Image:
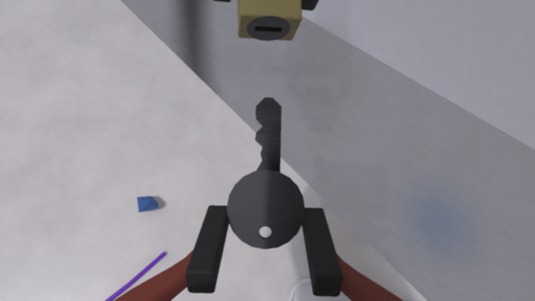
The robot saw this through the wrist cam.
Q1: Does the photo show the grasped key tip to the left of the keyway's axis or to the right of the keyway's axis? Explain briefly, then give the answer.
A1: Tip at (268, 98), keyway at (268, 29)
Gap along the axis ≈ 23.0 mm
Pushed straight in, it lands at (266, 34)
Its miss has a component of 2.0 px to the left
Scale that way ≈ 2.91 px/mm
Offset = 2.0 / 2.91 = 0.7 mm
Answer: left

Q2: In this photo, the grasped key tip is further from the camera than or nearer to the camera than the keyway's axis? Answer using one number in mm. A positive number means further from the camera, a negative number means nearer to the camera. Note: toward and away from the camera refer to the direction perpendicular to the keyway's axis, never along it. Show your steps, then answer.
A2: Tip at (268, 98), keyway at (268, 29)
Gap along the axis ≈ 23.0 mm
Pushed straight in, it lands at (266, 34)
Its miss has a component of 5.6 px further from the camera
Scale that way ≈ 1.61 px/mm
Offset = 5.6 / 1.61 = 3.5 mm
Answer: 3.5

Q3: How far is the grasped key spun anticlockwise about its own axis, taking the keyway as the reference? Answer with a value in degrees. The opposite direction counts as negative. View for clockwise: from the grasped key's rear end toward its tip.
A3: 9
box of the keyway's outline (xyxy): [254, 25, 282, 32]
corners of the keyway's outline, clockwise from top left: (255, 25), (282, 27), (280, 32), (254, 30)
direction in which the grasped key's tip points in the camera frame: [0.02, -0.99, 0.11]
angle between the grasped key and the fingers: 60°
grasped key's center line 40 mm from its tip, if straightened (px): (272, 218)
